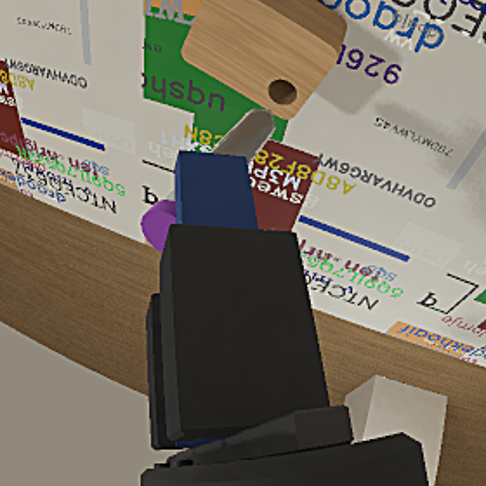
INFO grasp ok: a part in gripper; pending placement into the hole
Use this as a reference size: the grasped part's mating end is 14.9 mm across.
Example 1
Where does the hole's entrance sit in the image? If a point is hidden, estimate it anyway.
(282, 92)

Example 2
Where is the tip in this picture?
(269, 112)

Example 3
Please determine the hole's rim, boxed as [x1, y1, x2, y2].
[267, 79, 296, 105]

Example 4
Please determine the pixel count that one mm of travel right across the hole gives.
1.9

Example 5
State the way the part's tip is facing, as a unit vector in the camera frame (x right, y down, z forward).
[0.39, -0.59, 0.71]

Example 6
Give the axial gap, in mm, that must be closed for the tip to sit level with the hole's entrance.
24 mm

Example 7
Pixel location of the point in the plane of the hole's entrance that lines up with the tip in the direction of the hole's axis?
(281, 89)

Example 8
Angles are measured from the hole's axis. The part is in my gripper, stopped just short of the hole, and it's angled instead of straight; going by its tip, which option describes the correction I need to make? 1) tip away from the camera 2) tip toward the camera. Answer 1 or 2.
2

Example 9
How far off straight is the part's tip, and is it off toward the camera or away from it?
7.4°, away from the camera

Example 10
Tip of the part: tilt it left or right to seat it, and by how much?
Left by 6.8°

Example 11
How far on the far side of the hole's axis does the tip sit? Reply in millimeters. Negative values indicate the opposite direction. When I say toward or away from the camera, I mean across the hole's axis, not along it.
-1

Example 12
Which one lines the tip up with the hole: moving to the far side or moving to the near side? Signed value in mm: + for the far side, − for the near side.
1

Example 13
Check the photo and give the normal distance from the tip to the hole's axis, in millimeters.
2
